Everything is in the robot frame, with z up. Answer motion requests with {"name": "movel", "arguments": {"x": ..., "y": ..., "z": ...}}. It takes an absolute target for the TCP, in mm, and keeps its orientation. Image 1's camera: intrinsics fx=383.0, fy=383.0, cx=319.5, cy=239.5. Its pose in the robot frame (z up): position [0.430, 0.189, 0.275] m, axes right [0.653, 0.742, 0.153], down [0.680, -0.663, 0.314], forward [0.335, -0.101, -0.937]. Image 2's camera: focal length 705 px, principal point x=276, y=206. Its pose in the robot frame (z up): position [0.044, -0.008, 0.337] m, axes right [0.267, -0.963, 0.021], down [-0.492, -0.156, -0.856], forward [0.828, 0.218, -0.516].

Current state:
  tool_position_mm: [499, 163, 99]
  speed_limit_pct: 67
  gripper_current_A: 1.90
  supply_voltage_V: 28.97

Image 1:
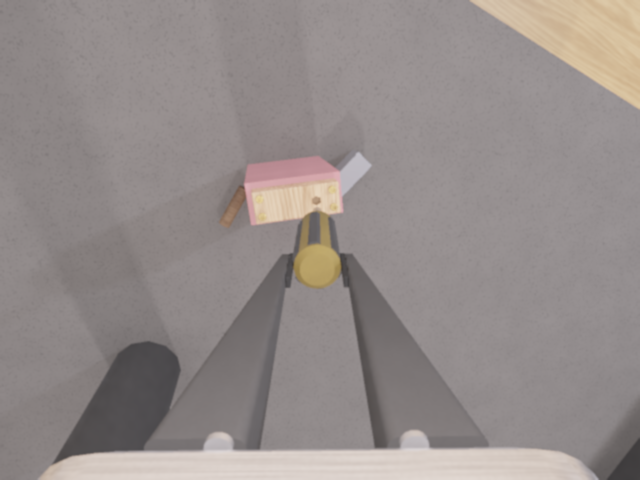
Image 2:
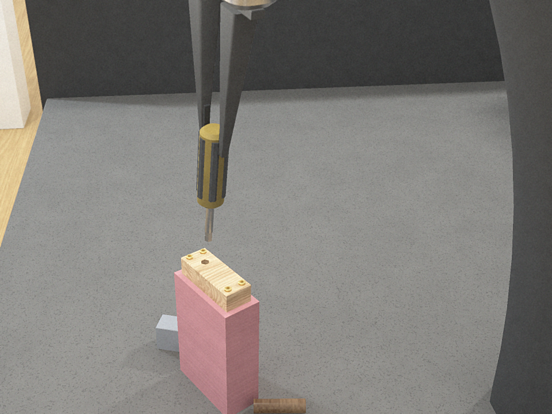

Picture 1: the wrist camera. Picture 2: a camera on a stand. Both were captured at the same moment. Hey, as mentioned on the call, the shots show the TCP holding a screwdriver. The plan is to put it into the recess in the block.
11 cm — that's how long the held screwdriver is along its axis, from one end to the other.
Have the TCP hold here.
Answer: {"name": "movel", "arguments": {"x": 499, "y": 163, "z": 99}}
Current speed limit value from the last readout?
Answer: 67%
